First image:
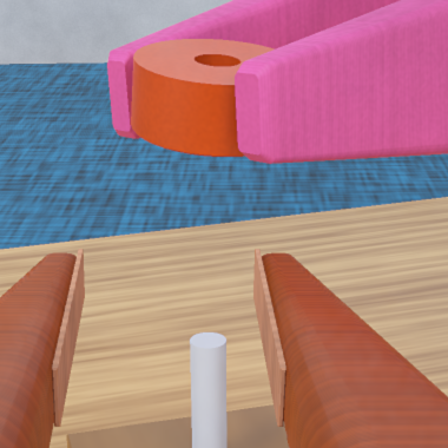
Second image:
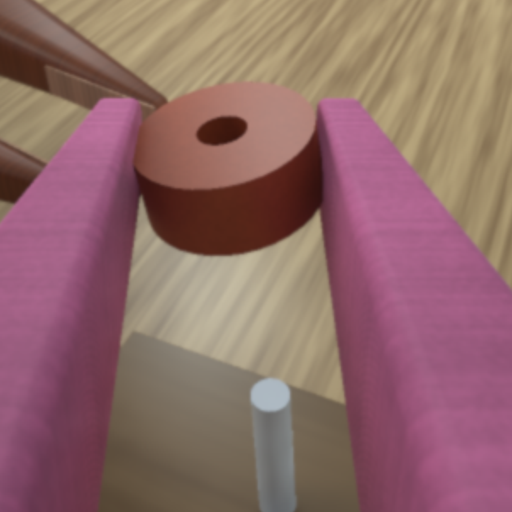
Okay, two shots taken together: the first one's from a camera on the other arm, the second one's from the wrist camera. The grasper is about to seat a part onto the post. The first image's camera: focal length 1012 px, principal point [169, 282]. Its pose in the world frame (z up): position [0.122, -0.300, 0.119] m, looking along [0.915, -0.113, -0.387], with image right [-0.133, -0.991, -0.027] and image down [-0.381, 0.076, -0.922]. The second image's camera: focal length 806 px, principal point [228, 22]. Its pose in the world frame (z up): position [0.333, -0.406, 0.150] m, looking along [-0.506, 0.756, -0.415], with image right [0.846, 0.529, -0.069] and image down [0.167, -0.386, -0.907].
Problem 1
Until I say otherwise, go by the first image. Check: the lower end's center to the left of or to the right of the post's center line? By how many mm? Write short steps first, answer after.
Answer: Lower end at [212, 128], post at [208, 340]
Gap along the axis ≈ 39.1 mm
Pushed straight on, it lands at [214, 347]
Its miss has a component of 6.3 px to the right
Scale that way ≈ 5.67 px/mm
Offset = 6.3 / 5.67 = 1.1 mm
=> 1.1 mm right

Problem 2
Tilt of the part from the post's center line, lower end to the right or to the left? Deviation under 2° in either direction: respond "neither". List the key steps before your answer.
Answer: Lower end at [212, 128]
10 mm back along its center line: [216, 67]
If it were straight, that would be at [211, 66]
The difference has a component of 5.4 px to the right
At about 6.42 px/mm, that's 5.4 / 6.42 = 0.8 mm
Its tail end leans asin(0.8 / 10) = 5° that way, so its lower end points to the left
=> left

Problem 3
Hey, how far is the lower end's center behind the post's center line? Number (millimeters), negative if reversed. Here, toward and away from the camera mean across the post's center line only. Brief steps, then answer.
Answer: The first image: lower end at [212, 128], post at [208, 340]
The second image: lower end at [236, 194], post at [270, 394]
Let g be the gap along the axis, d the offset away from the first image's camera, and s the offset to the right in the first image
s ≈ 1.1 mm
In the first image it looks 33.8 mm out along the axis: 0.9 g + 0.44 d = 33.8
In the second image it looks 26.3 mm out along the axis: 0.65 g - 0.51 d - 0.56 s = 26.3
Solving: g = 39.0 mm, d = -3.0 mm
=> -3.0

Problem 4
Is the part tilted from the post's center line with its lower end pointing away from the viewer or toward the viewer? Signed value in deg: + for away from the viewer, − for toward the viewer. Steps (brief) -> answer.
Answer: Lower end at [212, 128]
10 mm back along its center line: [216, 67]
If it were straight, that would be at [211, 66]
The difference has a component of 1.0 px toward the viewer
At about 1.23 px/mm, that's 1.0 / 1.23 = 0.8 mm
Its tail end leans asin(0.8 / 10) = 5° that way, so its lower end points away from the viewer
=> 5
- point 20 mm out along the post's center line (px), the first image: [206, 234]
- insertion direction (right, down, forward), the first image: [0.03, 0.92, 0.39]
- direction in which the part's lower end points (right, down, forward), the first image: [-0.05, 0.88, 0.46]
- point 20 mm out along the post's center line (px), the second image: [264, 300]
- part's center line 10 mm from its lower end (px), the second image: [223, 136]
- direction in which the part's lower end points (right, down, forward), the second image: [0.18, 0.89, 0.42]
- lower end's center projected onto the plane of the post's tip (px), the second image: [251, 389]

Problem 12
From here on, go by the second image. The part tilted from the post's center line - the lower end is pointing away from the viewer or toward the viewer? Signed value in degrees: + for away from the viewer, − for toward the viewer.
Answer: 0
